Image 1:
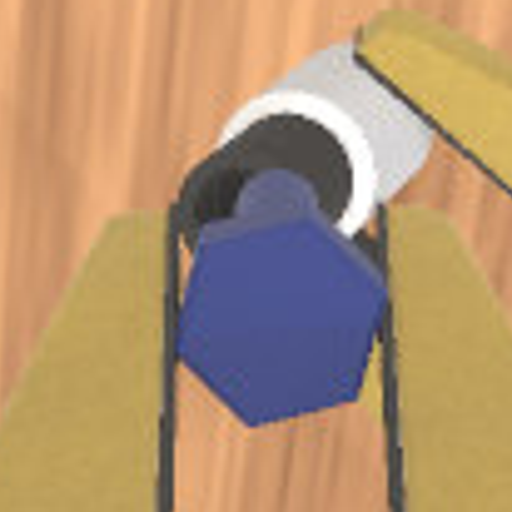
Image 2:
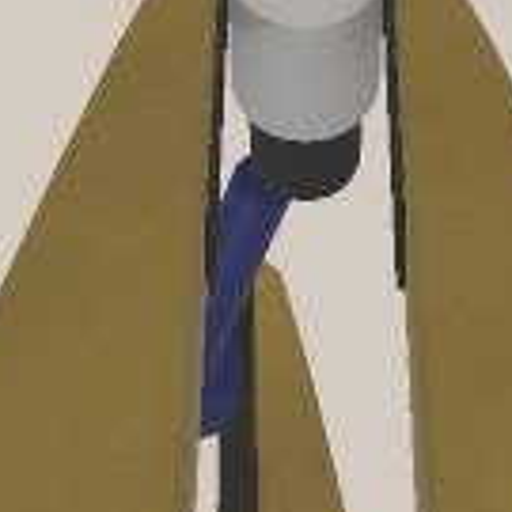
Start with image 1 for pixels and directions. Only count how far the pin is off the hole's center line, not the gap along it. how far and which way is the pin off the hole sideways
3.8 mm right

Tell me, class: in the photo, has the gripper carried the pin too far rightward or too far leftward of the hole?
It has carried it too far rightward.

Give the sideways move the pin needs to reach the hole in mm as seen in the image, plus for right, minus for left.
-3.8 mm

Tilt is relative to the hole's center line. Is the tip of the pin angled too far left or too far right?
Too far left

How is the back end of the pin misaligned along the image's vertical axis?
Tilted up

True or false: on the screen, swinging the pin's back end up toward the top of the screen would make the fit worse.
True

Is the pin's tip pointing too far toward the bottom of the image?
Yes

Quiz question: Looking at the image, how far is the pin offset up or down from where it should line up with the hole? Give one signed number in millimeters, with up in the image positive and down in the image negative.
+1.7 mm

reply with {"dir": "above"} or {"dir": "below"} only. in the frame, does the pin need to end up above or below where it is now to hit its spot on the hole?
{"dir": "below"}
